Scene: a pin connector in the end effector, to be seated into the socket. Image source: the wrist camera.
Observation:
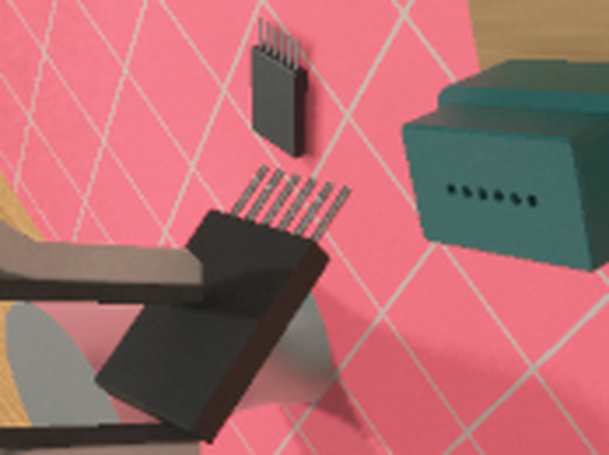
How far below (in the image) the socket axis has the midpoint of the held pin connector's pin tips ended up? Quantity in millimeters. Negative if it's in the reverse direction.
-10
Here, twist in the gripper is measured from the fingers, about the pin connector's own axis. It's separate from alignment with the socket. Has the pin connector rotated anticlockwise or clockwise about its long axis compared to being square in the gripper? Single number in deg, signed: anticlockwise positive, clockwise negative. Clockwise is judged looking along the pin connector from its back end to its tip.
-28.9
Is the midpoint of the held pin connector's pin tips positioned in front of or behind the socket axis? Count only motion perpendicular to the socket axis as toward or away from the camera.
behind
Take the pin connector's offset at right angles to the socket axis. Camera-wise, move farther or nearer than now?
Nearer
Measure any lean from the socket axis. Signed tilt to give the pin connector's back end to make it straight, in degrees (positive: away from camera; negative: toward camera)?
-12.3°
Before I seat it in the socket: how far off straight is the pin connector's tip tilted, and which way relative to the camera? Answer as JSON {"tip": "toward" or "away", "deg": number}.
{"tip": "toward", "deg": 12.3}
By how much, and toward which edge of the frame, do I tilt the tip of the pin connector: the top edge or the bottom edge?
30.4° toward the bottom edge
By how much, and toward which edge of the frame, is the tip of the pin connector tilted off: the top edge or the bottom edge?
30.4° toward the top edge
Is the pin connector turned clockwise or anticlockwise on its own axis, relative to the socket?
clockwise
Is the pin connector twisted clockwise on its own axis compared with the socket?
yes
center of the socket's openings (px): [490, 195]
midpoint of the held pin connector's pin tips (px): [305, 177]
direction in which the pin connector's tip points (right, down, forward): [0.53, -0.82, 0.22]
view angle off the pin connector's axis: 72.2°
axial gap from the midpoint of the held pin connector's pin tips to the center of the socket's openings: 18 mm
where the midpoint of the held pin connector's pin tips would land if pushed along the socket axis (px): [431, 122]
